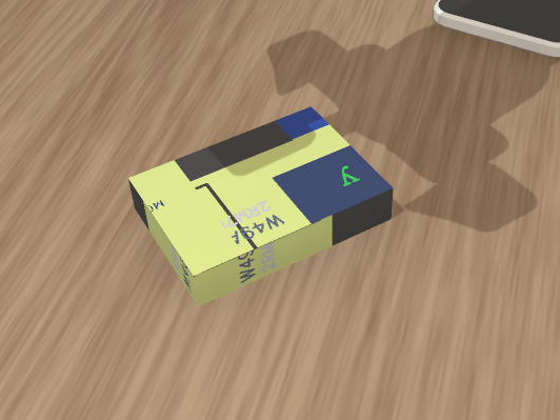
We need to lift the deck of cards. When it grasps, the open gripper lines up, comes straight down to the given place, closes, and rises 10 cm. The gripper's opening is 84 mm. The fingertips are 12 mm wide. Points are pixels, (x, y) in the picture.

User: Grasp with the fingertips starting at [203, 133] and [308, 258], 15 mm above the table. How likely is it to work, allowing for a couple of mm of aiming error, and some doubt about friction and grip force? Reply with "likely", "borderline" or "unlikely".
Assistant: borderline
